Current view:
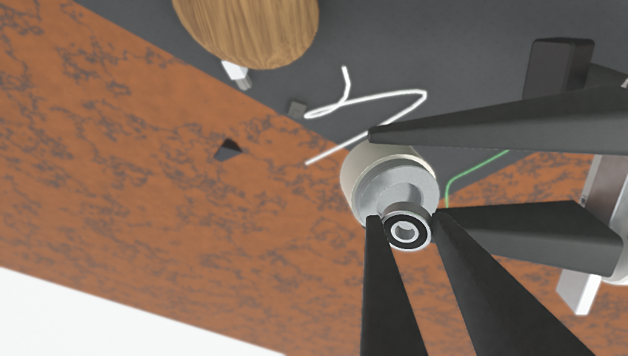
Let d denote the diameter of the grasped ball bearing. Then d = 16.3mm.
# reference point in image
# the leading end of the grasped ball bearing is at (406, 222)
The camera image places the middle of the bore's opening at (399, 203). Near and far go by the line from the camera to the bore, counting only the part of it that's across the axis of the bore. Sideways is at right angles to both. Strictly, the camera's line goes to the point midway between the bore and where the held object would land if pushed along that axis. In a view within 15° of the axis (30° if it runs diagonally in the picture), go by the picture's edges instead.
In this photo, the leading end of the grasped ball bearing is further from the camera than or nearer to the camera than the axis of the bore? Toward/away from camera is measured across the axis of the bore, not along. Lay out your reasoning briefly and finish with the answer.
Leading end at (406, 222), bore at (399, 203)
Gap along the axis ≈ 15.5 mm
Pushed straight in, it lands at (390, 197)
Its miss has a component of 10.2 px nearer to the camera
Scale that way ≈ 2.28 px/mm
Offset = 10.2 / 2.28 = 4.5 mm
Answer: Nearer
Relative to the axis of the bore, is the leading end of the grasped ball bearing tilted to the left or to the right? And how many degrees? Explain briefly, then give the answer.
Leading end at (406, 222)
10 mm back along its center line: (402, 242)
If it were straight, that would be at (418, 240)
The difference has a component of 15.0 px to the left
At about 3.37 px/mm, that's 15.0 / 3.37 = 4.5 mm
Its rear end leans asin(4.5 / 10) = 27° that way, so its leading end points to the right
Answer: Right, 27 deg
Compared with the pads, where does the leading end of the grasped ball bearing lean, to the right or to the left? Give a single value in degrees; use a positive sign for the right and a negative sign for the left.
19
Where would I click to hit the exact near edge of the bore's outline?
(389, 187)
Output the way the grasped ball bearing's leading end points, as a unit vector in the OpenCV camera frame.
[0.31, -0.54, 0.79]
